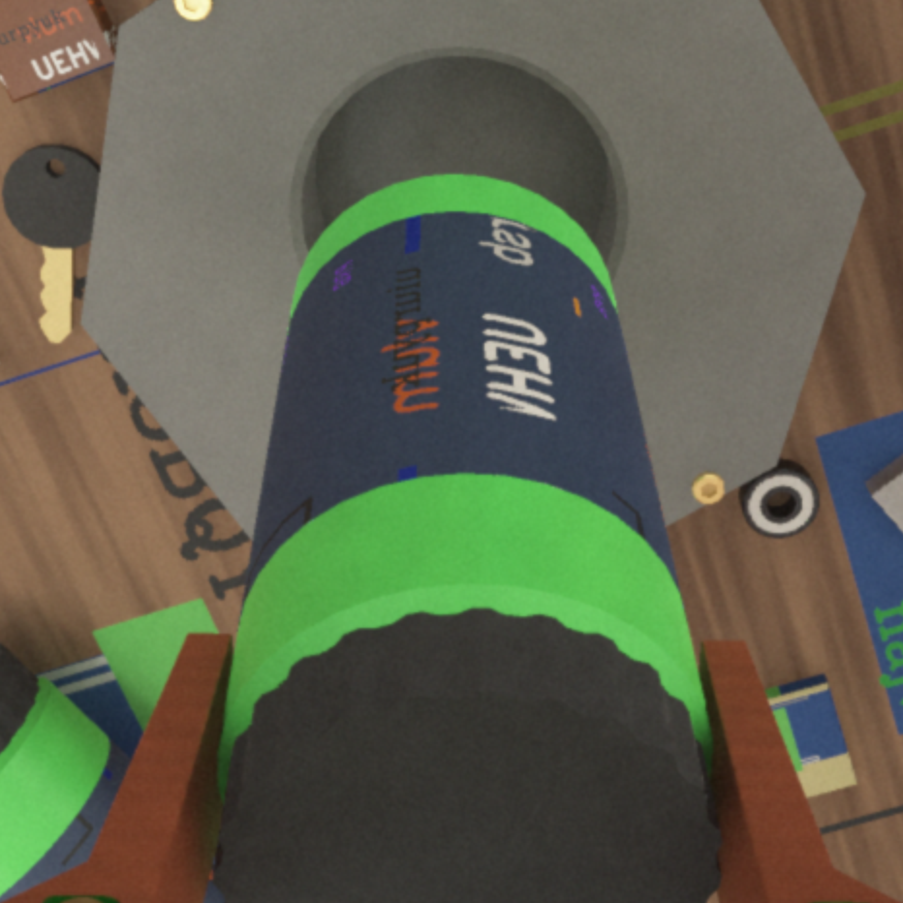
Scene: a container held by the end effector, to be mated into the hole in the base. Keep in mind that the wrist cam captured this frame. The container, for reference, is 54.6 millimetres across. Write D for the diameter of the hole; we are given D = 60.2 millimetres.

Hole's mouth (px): [459, 217]
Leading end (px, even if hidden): [454, 317]
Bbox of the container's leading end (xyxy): [305, 181, 601, 440]
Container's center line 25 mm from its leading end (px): [456, 395]
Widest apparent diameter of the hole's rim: 318 px
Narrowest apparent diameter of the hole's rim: 304 px
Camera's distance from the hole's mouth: 28.1 cm
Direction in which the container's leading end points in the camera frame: [-0.05, -0.52, 0.85]
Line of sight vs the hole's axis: 16°
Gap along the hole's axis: 33.4 mm
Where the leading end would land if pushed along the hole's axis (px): [457, 257]
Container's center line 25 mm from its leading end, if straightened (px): [451, 373]

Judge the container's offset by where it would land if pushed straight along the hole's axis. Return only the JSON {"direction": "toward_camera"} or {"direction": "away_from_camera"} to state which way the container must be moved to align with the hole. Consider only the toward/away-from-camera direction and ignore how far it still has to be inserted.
{"direction": "toward_camera"}

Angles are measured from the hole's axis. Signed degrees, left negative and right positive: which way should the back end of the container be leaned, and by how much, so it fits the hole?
-2°

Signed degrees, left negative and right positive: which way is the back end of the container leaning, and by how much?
+2°

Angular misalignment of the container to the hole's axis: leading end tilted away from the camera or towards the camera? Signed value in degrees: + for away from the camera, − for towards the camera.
-9

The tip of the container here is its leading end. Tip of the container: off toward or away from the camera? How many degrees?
Toward, 9°
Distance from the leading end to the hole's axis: 7.8 mm
